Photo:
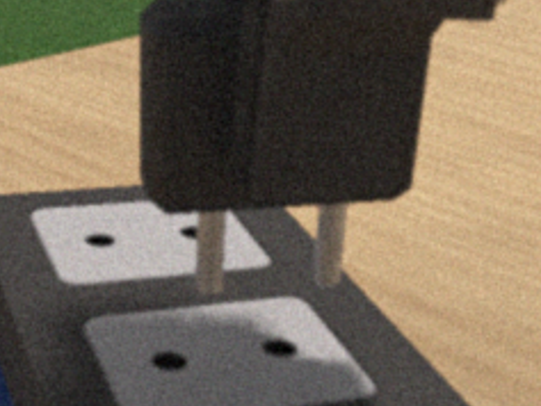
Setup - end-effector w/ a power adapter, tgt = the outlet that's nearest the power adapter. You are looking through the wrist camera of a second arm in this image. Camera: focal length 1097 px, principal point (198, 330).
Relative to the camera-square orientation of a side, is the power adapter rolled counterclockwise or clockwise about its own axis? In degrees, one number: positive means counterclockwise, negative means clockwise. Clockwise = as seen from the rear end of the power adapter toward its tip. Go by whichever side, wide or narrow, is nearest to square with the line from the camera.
+17

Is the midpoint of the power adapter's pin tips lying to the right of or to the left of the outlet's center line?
Right

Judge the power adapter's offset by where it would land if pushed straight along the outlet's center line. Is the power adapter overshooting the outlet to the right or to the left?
right

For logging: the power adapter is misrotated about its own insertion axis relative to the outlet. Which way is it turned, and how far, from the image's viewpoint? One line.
clockwise 7 degrees

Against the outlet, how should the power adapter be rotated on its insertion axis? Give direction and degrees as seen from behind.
Anticlockwise 7°

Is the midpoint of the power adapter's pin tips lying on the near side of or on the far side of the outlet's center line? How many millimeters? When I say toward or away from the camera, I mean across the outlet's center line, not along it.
Far side, 2 mm

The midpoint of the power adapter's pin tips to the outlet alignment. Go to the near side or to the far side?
Near side

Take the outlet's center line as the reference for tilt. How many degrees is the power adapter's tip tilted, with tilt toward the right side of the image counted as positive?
2°

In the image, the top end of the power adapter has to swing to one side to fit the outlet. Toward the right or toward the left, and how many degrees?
Toward the right, 2°

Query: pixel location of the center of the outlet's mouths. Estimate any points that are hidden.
(225, 354)

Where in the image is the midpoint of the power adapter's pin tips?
(268, 285)

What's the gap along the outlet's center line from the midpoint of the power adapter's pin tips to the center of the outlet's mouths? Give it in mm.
12 mm

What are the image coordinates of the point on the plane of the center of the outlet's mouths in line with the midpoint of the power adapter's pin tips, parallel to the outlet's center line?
(260, 350)

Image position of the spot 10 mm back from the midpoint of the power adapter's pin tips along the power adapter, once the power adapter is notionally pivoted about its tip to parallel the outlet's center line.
(274, 228)

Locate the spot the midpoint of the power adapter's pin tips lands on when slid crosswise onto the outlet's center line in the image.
(231, 288)

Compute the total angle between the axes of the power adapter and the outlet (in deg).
3°
